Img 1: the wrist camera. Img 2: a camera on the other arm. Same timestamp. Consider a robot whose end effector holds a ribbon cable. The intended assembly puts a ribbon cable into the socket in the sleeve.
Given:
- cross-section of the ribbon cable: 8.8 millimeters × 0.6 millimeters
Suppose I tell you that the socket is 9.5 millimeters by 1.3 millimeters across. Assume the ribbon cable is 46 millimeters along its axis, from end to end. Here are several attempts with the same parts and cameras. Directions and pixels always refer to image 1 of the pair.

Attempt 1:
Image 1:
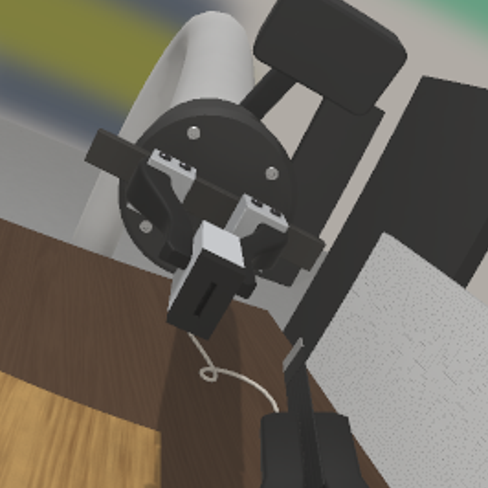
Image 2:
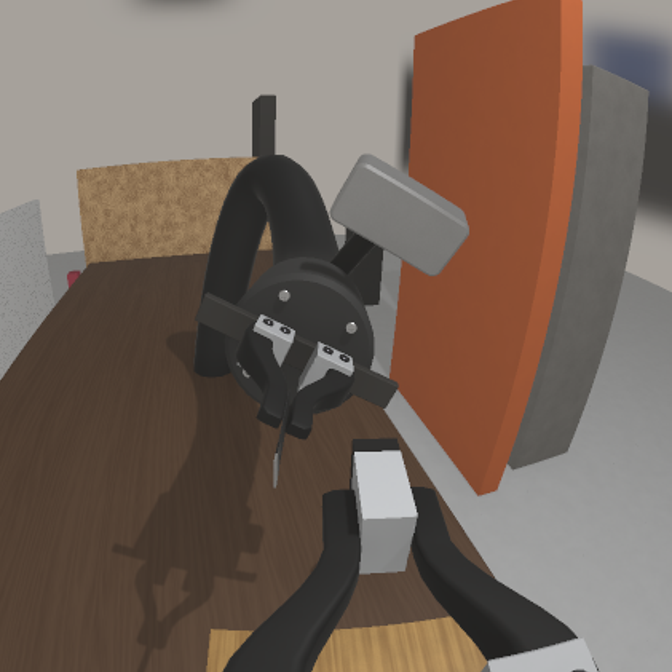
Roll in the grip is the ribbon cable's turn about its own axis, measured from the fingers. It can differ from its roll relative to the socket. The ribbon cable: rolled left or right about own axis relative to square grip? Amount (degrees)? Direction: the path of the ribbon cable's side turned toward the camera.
Right, 24°

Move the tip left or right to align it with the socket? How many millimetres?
Left, 18.7 mm

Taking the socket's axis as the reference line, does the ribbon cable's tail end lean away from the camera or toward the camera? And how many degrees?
Away, 3°

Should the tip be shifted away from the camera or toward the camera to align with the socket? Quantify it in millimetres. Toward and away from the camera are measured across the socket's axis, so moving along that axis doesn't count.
Toward, 17.4 mm

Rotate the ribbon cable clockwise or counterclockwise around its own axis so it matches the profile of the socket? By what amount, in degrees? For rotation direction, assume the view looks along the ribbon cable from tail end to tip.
Clockwise, 2°

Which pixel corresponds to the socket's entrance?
[205, 300]

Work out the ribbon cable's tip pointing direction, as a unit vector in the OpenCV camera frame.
[0.01, -0.37, 0.93]

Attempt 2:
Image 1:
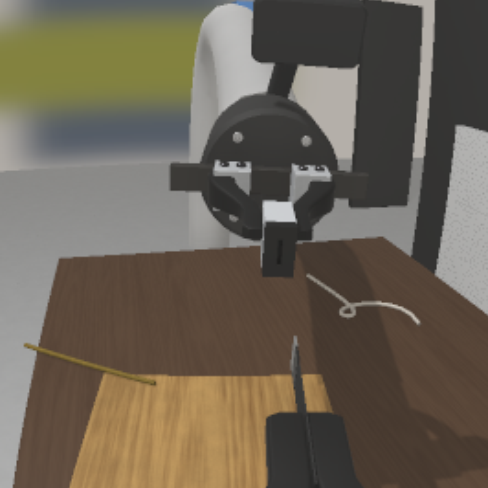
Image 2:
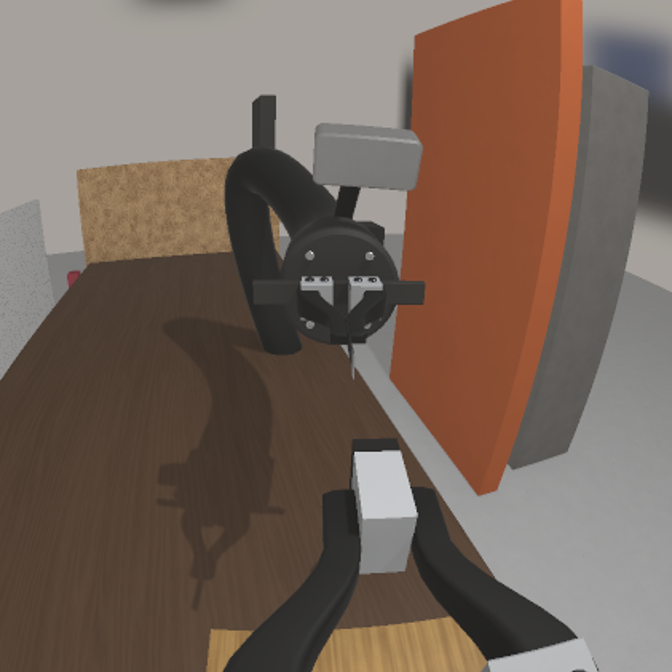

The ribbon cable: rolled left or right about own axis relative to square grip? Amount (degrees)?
0°

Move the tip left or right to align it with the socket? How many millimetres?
0.0 mm

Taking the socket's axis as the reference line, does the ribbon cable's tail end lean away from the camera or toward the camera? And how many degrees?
0°

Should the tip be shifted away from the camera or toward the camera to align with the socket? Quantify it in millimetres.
0.0 mm

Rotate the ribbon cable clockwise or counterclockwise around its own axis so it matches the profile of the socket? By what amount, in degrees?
0°

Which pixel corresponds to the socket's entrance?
[279, 252]

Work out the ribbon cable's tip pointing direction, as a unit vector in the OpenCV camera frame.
[0.01, -0.37, 0.93]
